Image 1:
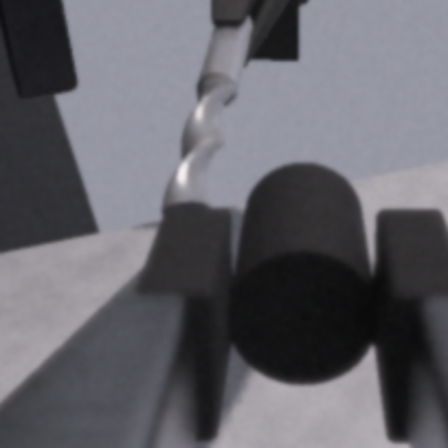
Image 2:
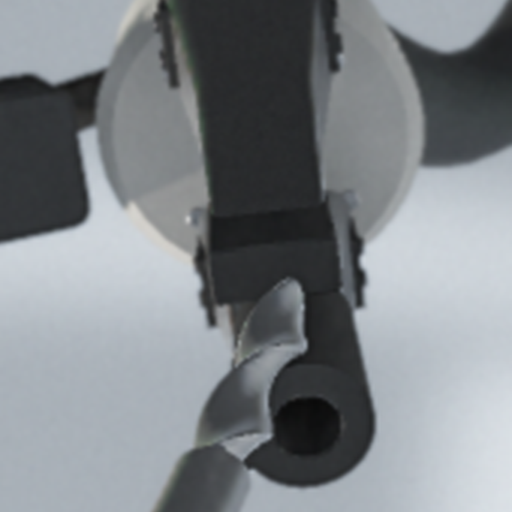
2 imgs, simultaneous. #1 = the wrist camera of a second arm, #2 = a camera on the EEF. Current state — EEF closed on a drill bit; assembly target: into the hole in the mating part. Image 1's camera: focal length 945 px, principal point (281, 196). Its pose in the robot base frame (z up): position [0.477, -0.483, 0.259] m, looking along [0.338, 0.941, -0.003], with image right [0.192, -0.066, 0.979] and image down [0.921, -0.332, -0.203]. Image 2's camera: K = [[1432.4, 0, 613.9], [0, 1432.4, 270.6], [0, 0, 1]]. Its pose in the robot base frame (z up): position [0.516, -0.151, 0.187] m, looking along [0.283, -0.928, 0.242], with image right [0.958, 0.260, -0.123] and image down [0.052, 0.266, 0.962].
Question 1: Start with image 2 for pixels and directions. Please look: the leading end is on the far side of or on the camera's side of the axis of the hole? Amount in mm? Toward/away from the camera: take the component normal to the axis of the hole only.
camera's side, 19 mm
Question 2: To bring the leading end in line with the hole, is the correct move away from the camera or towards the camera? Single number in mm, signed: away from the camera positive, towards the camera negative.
+19
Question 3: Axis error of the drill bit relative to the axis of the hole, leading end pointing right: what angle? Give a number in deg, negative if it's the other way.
+13.7
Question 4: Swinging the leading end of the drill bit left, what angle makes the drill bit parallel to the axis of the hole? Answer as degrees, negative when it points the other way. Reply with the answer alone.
+13.7
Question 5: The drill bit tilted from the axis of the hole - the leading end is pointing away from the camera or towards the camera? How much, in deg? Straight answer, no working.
towards, 2.6°
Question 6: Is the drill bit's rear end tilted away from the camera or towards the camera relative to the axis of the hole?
away
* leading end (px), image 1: (186, 211)
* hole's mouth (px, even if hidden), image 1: (303, 218)
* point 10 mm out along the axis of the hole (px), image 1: (303, 197)
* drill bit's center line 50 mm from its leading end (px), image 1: (221, 73)
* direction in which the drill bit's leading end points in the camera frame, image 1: [-0.06, 0.56, -0.83]
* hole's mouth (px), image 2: (307, 427)
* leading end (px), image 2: (289, 306)
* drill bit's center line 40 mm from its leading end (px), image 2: (216, 469)
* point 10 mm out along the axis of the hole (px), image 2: (311, 461)
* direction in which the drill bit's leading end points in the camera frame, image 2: [-0.01, -0.41, 0.91]
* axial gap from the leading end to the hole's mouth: 2 mm
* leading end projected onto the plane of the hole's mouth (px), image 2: (288, 300)
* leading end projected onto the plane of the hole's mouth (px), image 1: (184, 216)
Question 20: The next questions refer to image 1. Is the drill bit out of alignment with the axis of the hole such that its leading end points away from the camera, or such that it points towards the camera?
away
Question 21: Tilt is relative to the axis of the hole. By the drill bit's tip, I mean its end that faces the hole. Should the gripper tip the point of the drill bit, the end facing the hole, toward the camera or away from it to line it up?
Toward the camera
